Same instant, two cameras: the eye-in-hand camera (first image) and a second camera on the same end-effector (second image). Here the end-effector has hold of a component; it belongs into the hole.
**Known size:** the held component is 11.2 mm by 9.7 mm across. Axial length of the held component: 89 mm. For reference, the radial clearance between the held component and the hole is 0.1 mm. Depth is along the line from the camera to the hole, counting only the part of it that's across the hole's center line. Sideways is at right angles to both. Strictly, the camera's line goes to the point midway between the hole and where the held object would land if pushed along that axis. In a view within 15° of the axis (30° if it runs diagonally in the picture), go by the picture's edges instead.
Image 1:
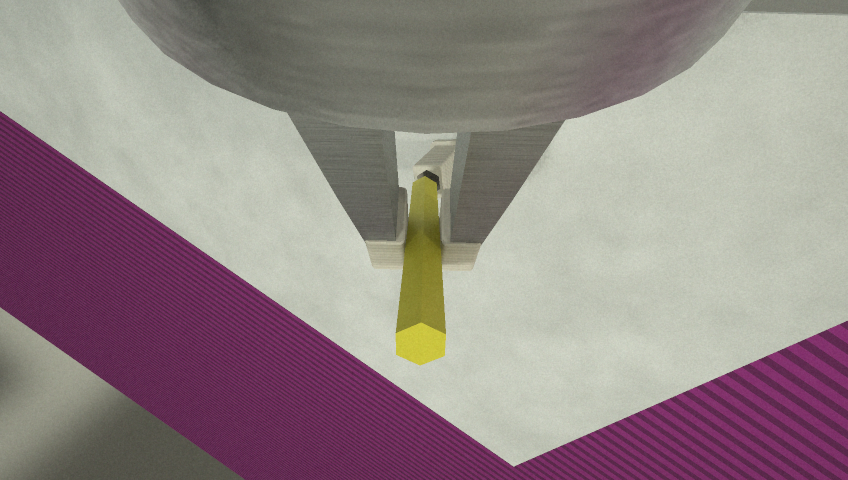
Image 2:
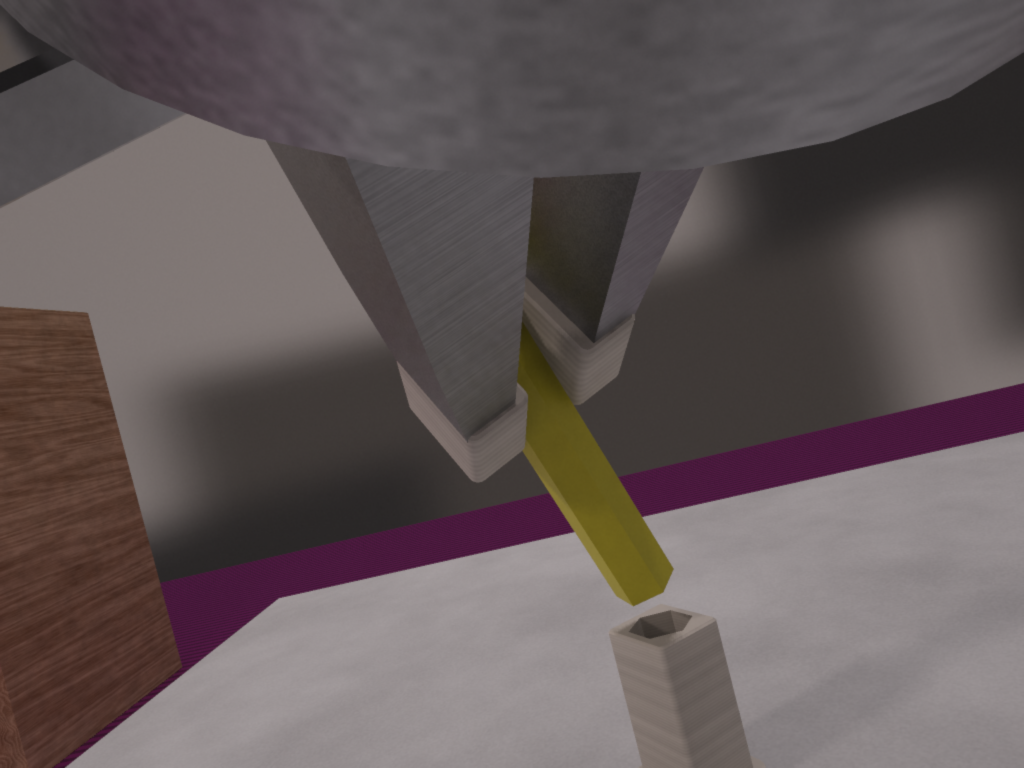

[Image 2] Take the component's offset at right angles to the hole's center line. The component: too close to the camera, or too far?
Too close

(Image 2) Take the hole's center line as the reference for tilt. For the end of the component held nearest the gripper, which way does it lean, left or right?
left

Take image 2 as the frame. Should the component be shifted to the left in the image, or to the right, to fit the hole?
It should be shifted to the right.

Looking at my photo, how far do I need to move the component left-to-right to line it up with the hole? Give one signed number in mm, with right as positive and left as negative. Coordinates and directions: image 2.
+1 mm

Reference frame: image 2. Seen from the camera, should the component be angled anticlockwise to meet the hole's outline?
Yes

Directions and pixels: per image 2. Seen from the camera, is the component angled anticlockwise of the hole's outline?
No

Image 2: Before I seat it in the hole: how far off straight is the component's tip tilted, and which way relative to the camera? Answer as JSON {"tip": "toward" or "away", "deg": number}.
{"tip": "away", "deg": 15}

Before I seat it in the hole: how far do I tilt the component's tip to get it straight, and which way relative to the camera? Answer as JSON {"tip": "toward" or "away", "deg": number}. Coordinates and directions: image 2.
{"tip": "toward", "deg": 15}
